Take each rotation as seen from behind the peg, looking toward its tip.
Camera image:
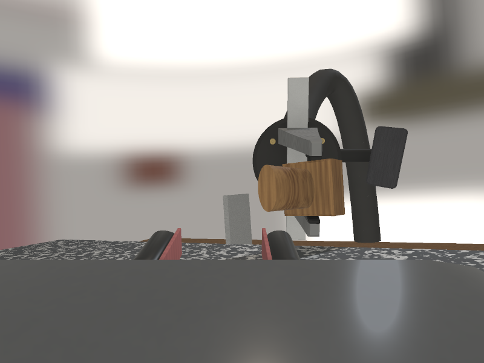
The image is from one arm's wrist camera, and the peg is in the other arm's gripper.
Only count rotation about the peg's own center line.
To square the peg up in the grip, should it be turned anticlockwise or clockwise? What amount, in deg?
9.3 degrees anticlockwise
